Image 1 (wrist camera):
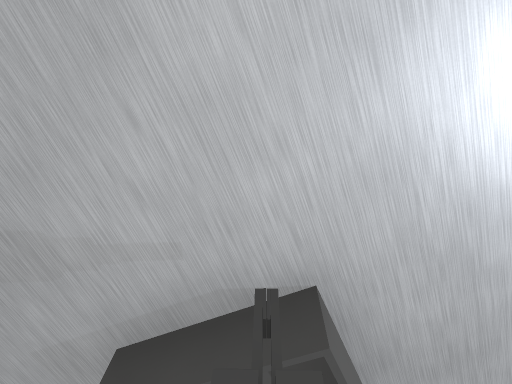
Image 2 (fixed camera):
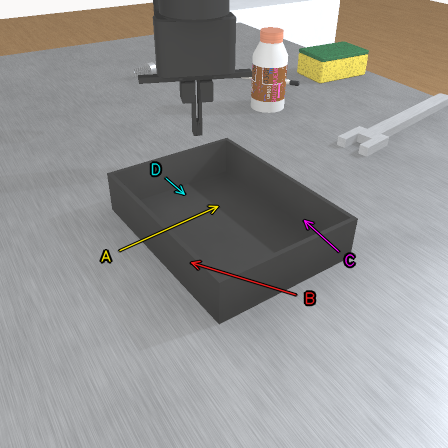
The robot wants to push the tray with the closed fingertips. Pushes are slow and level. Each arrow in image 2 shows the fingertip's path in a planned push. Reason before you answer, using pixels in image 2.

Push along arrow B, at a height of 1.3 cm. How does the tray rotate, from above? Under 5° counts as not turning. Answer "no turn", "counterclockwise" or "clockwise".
Center of mass: [223, 220]
Path: [295, 294] to [191, 262]
Looking along the push, its line passes 6.5 cm left of the center of mass.
Pushing on the left turns it clockwise.
Answer: clockwise
